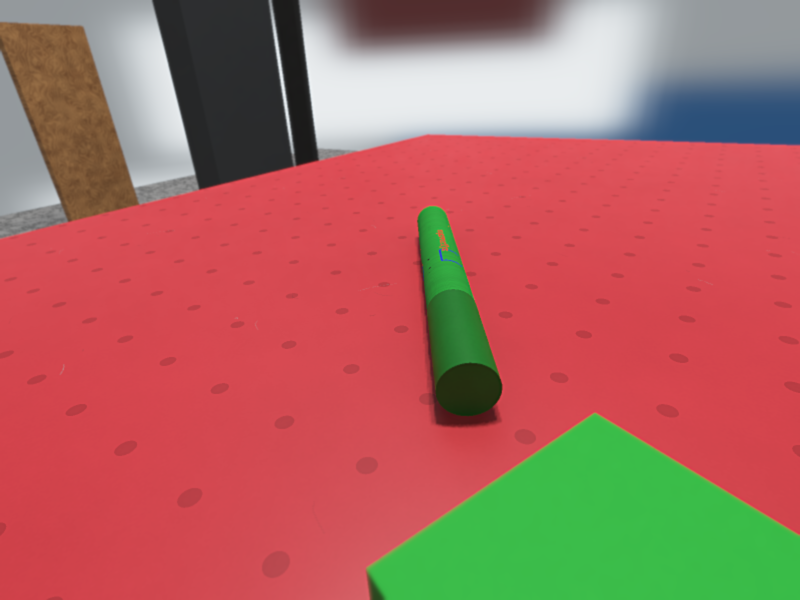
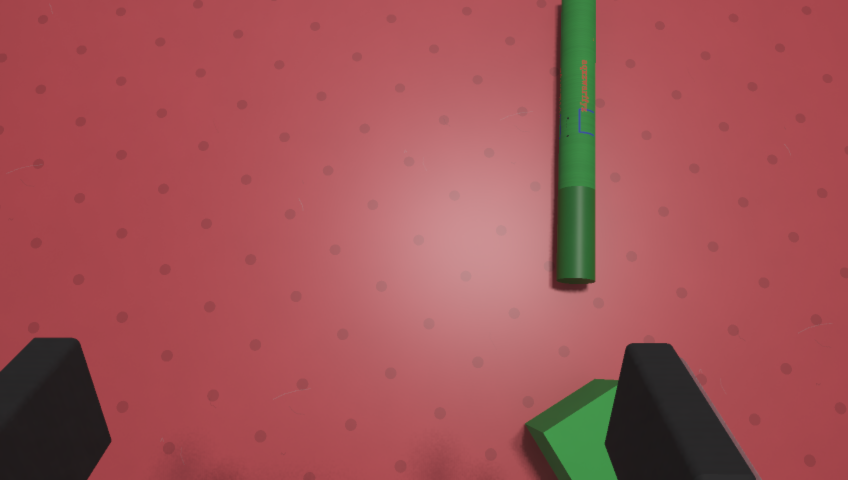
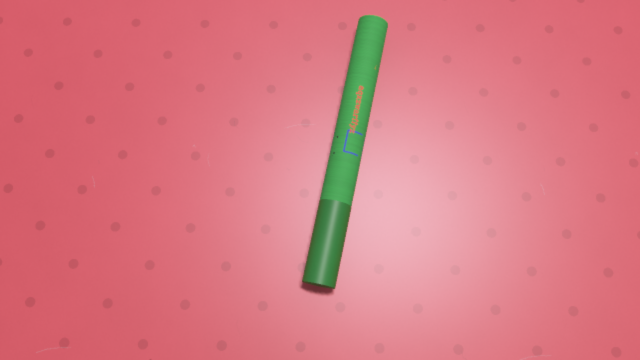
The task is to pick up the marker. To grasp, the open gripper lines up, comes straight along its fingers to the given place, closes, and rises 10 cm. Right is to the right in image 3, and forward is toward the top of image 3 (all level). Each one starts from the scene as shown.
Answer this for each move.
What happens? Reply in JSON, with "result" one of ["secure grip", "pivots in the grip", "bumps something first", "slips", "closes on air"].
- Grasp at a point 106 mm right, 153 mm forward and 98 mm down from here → {"result": "closes on air"}
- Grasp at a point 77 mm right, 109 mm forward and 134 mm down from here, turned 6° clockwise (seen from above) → {"result": "secure grip"}
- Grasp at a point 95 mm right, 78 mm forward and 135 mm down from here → {"result": "secure grip"}
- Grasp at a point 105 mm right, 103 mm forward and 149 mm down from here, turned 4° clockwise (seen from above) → {"result": "bumps something first"}
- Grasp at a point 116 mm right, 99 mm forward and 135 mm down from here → {"result": "secure grip"}
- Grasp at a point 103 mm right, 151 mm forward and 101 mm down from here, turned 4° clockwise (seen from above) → {"result": "closes on air"}
